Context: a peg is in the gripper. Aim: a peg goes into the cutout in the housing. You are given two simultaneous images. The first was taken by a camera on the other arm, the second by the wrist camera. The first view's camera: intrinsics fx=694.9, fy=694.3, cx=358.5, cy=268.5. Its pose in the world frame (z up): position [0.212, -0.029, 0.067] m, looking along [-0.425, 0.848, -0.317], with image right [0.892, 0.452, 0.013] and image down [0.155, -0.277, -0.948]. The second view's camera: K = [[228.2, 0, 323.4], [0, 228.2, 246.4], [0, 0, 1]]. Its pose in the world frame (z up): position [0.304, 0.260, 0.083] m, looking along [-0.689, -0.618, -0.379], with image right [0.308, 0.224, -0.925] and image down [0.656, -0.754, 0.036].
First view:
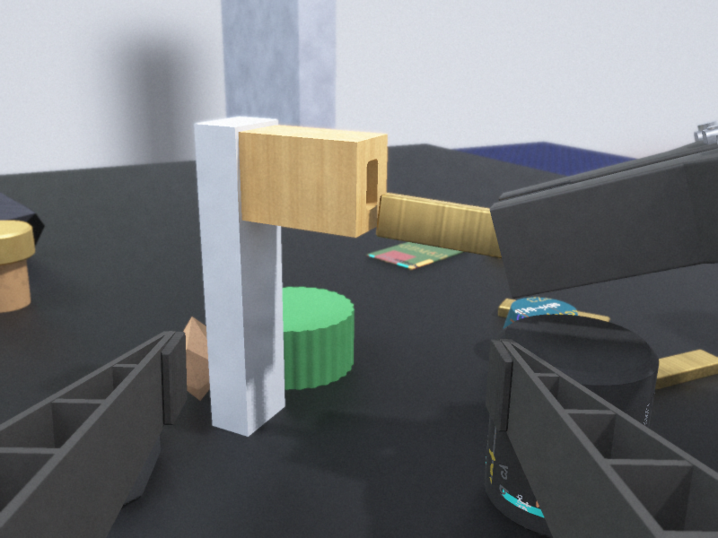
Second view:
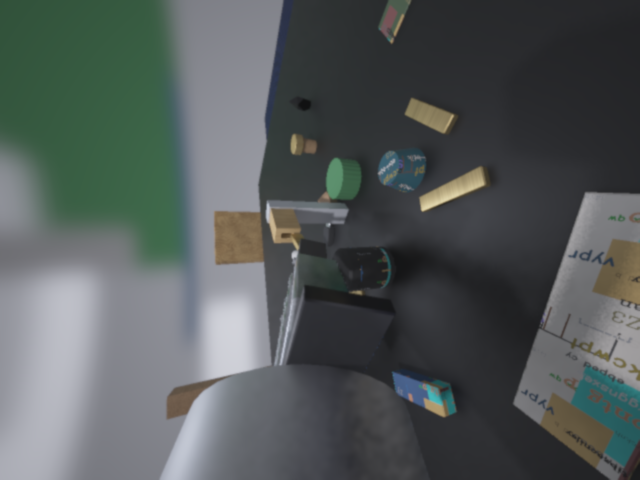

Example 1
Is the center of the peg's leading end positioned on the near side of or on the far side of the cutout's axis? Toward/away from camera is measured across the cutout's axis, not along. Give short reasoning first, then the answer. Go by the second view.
The second view: tip at x=295, y=235, cutout at x=287, y=235
The first view: tip at x=379, y=214, cutout at x=372, y=184
Let g be the gap along the axis, d the offset away from the second view's camera, and s the offset to the right in the second view
s ≈ 7.4 mm
In the second view it looks 2.7 mm out along the axis: 0.65 g + 0.76 d - 0.02 s = 2.7
In the first view it looks 2.8 mm out along the axis: 0.91 g - 0.35 d + 0.24 s = 2.8
Solving: g = 1.9 mm, d = 2.1 mm
So: Far side
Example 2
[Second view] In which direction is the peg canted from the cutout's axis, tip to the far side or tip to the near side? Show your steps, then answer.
Tip at x=295, y=235
10 mm back along its center line: x=299, y=241
If it were straight, that would be at x=298, y=242
The difference has a component of 0.9 px to the near side
At about 0.79 px/mm, that's 0.9 / 0.79 = 1.1 mm
Its back end leans asin(1.1 / 10) = 6° that way, so its tip points to the far side
So: Far side
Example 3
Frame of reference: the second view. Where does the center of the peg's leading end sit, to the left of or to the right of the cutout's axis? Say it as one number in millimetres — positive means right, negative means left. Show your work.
Tip at x=295, y=235, cutout at x=287, y=235
Gap along the axis ≈ 1.9 mm
Pushed straight in, it lands at x=295, y=234
Its miss has a component of 7.8 px right
Scale that way ≈ 1.05 px/mm
Offset = 7.8 / 1.05 = 7.4 mm
So: +7.4
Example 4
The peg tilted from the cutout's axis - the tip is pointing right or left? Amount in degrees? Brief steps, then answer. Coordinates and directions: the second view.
Tip at x=295, y=235
10 mm back along its center line: x=299, y=241
If it were straight, that would be at x=298, y=242
The difference has a component of 1.4 px right
At about 1.09 px/mm, that's 1.4 / 1.09 = 1.3 mm
Its back end leans asin(1.3 / 10) = 7° that way, so its tip points left
So: 7 degrees left
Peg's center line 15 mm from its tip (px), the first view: x=437, y=223
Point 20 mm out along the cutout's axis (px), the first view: x=447, y=193
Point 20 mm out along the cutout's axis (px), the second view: x=292, y=249
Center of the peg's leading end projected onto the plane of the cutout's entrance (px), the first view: x=373, y=213
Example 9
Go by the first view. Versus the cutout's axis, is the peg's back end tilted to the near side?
No
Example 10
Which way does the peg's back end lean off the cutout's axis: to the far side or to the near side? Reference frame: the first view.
Far side
